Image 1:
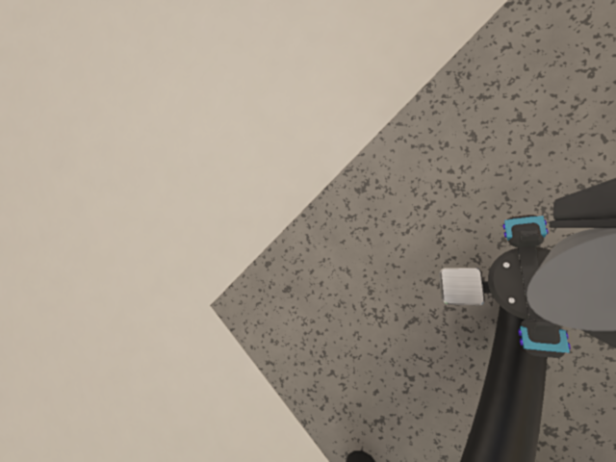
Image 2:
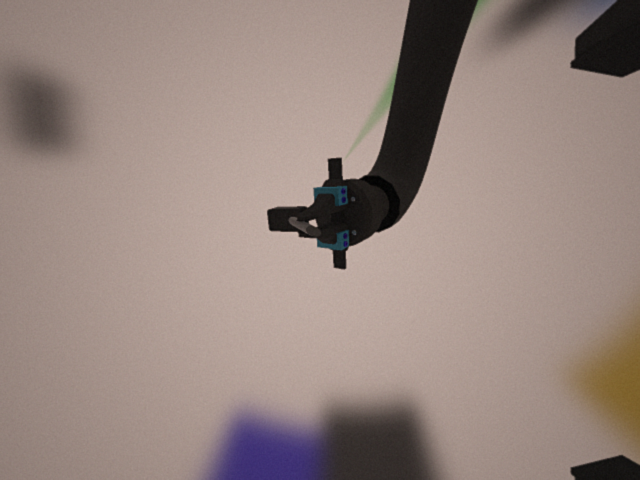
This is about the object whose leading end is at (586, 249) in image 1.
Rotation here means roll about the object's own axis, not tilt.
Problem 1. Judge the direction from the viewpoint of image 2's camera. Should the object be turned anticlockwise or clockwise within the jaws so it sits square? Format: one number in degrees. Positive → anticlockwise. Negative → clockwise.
30
